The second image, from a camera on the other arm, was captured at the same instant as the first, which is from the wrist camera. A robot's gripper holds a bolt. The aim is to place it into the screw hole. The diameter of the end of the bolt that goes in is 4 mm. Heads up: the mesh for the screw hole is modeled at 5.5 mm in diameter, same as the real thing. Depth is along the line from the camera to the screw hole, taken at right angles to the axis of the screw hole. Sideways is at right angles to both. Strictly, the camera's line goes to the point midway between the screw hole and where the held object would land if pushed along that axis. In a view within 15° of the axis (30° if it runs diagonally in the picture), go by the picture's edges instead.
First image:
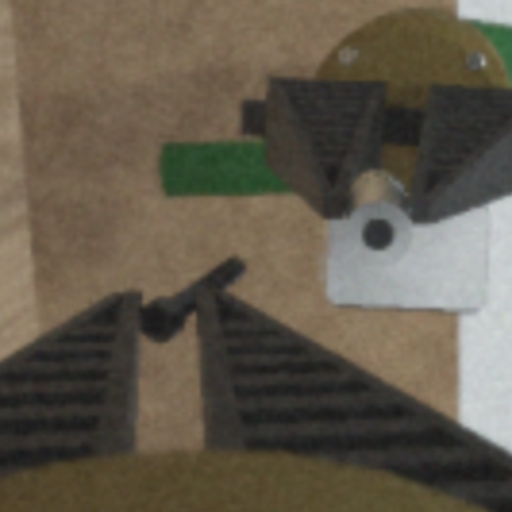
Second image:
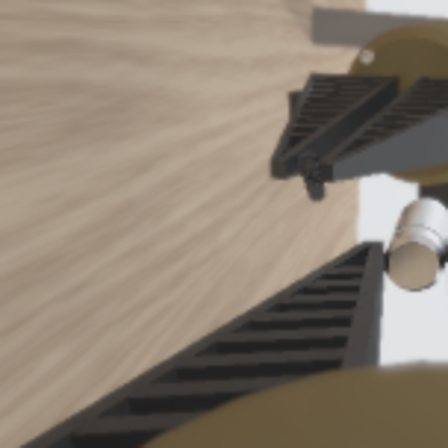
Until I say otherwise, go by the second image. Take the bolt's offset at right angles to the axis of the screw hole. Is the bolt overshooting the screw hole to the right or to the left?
left
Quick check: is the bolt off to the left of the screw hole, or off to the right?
It's off to the left.
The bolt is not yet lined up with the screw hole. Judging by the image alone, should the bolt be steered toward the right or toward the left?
Toward the right
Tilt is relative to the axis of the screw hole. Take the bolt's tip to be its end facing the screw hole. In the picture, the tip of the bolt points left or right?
right
